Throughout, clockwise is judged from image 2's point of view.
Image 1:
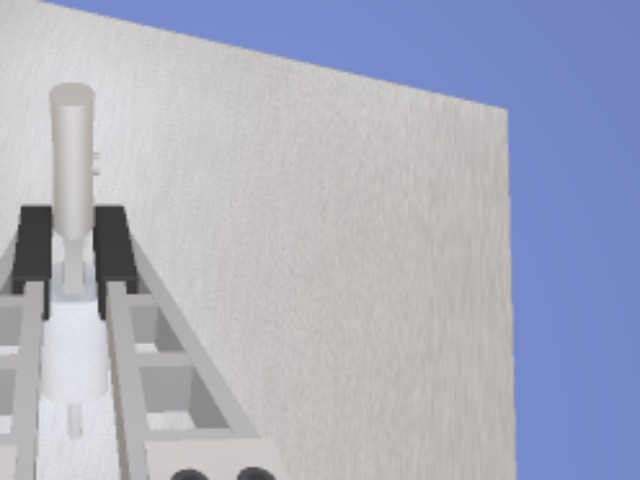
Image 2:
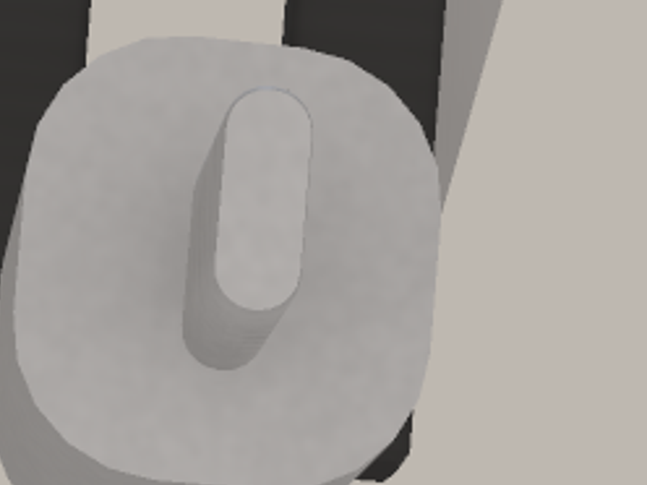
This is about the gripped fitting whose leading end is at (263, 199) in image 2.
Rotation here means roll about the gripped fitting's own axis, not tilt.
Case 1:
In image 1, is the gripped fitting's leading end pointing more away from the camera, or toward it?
away

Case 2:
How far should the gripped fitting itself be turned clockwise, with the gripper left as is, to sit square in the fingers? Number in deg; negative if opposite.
0

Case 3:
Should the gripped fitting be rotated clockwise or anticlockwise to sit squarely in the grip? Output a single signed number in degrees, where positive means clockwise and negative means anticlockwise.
0
